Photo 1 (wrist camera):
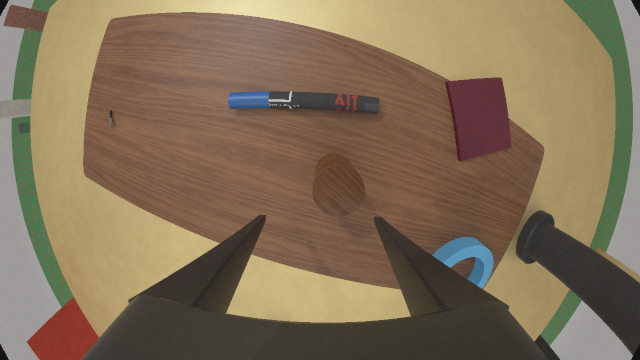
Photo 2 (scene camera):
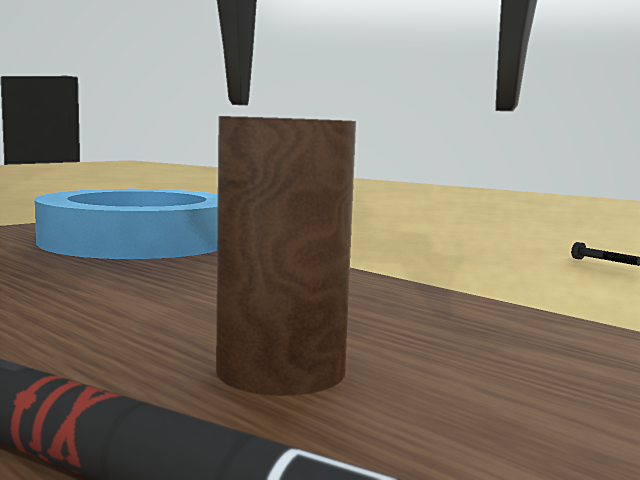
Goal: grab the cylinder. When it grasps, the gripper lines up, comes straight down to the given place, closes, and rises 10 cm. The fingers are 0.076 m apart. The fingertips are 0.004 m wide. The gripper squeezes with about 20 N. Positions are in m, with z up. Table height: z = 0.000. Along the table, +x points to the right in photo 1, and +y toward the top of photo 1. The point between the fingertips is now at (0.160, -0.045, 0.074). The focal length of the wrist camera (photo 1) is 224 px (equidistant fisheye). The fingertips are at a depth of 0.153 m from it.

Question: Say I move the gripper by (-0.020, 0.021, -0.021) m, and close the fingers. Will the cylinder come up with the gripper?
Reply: No
